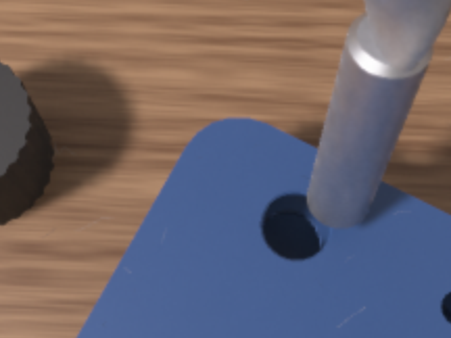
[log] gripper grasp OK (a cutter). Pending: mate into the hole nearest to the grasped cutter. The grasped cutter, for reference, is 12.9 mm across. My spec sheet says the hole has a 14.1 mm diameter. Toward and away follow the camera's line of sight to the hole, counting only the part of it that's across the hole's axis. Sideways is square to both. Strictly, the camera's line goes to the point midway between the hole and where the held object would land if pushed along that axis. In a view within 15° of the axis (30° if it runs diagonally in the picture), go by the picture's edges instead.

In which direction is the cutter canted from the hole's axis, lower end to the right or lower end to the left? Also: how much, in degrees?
right, 5 deg

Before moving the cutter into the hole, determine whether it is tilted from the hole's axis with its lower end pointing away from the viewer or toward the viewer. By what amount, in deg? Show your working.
If it were straight, the cutter would be seen about 17° from end-on
It's seen about 27° from end-on
Its top leans 27 - 17 = 10° away from the viewer, so its lower end points toward the viewer
Final answer: toward, 10 deg

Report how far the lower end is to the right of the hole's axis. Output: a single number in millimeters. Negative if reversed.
5.1

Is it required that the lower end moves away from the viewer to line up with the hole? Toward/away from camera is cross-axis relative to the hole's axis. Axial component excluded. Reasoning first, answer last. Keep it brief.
Lower end at (337, 202), hole at (296, 225)
Gap along the axis ≈ 3.5 mm
Pushed straight in, it lands at (335, 206)
Its miss has a component of 35.3 px away from the viewer
Scale that way ≈ 4.67 px/mm
Offset = 35.3 / 4.67 = 7.6 mm
Final answer: no
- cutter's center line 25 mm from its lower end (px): (357, 141)
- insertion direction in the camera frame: [-0.05, 0.33, 0.94]
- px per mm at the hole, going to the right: 4.9
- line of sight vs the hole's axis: 14 deg
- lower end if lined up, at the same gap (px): (298, 221)
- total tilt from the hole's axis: 11 deg
